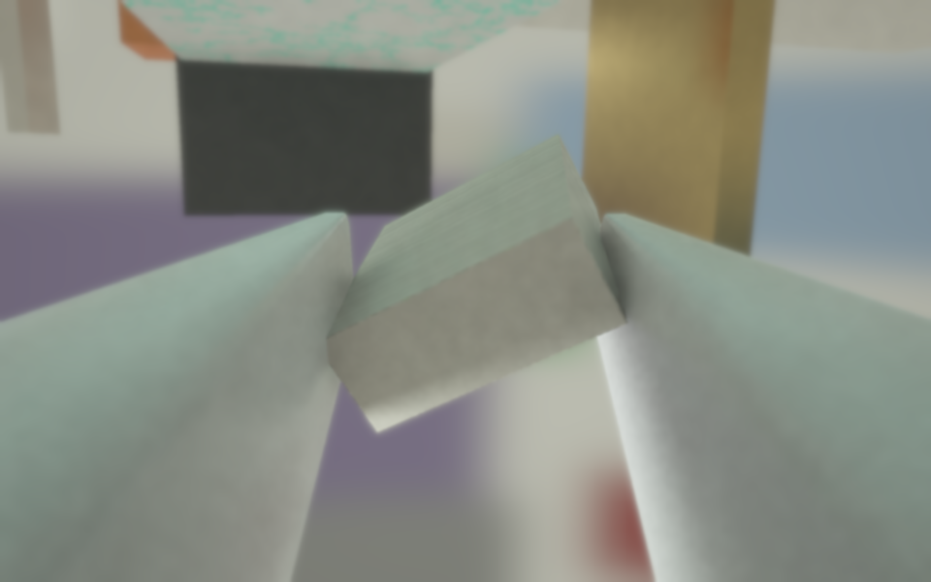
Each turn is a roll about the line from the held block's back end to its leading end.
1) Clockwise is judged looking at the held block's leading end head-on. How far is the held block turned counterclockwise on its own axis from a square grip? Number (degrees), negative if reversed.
-29.4

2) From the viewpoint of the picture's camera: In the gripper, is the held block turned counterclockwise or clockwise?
Counterclockwise
